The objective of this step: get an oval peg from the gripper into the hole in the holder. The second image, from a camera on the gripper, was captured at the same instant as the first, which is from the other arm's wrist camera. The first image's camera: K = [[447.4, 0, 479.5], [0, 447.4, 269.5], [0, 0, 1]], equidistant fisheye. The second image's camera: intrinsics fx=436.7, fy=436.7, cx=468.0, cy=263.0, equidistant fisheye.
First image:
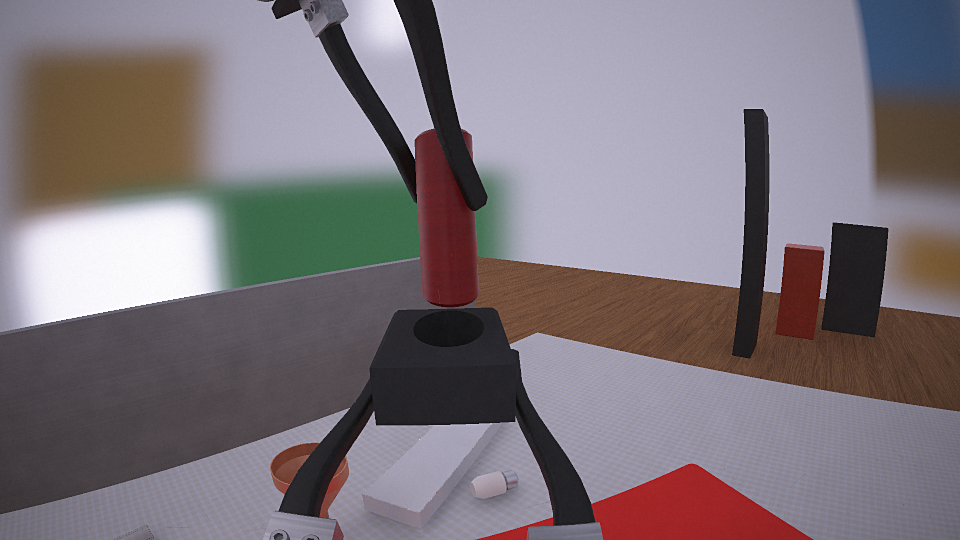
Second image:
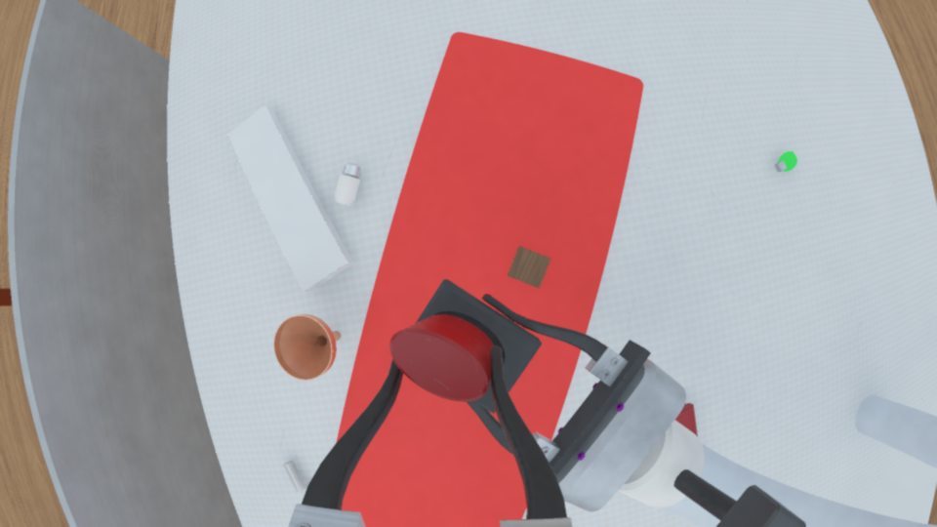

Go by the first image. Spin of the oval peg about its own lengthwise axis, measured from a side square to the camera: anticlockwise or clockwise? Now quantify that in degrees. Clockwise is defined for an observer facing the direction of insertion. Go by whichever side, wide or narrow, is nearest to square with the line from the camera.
3° anticlockwise

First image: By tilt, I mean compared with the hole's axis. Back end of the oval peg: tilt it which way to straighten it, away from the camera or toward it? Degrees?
Toward the camera, 3°

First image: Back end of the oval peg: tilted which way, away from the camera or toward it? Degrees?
Away from the camera, 3°

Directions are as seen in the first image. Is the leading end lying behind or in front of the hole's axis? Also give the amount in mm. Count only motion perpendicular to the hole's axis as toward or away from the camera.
2.8 mm behind

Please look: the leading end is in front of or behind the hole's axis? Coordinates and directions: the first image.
behind

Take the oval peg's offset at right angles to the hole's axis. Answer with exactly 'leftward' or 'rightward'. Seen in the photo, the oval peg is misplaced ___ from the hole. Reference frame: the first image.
rightward

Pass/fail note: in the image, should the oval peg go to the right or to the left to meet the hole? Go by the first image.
To the left

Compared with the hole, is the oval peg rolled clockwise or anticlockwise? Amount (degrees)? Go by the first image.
4° anticlockwise

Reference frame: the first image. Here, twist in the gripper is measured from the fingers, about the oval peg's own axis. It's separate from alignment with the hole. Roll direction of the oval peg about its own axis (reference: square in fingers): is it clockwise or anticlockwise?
clockwise
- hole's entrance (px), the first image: (448, 326)
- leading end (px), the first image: (450, 296)
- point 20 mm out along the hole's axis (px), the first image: (446, 268)
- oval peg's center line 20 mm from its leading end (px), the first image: (447, 237)
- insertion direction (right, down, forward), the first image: [0.02, 0.98, 0.18]
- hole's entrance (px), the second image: (465, 343)
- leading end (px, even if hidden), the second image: (460, 341)
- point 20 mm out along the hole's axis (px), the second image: (462, 350)
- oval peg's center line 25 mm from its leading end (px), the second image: (451, 350)
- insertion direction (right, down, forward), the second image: [0.06, 0.02, 1.00]
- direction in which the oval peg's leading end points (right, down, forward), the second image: [0.11, 0.03, 0.99]
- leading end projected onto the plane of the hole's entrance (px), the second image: (461, 338)
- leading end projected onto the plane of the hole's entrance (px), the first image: (451, 323)
